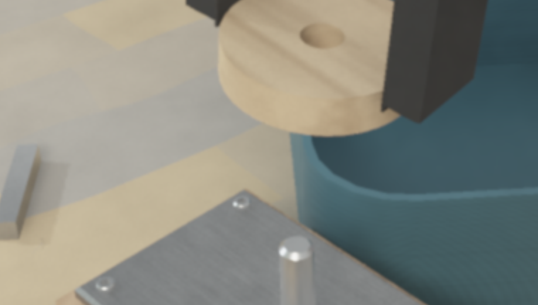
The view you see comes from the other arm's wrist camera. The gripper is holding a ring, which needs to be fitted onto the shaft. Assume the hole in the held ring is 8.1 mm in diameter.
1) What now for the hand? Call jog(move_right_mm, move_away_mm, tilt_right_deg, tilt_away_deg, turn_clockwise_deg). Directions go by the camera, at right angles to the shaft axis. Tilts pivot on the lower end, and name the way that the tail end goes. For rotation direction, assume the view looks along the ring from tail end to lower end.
jog(-5.1, 5.0, -4, 4, 0)

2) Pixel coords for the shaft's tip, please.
[296, 244]

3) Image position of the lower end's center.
[319, 73]

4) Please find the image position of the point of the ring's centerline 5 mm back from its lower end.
[321, 50]

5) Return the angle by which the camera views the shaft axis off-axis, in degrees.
49°

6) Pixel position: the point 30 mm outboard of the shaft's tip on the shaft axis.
[293, 125]

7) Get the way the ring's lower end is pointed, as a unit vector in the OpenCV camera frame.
[-0.05, 0.79, 0.61]

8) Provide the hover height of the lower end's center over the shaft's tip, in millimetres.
44.9 mm

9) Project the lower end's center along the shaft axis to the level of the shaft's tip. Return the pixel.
[321, 260]

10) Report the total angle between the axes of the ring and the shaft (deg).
6°
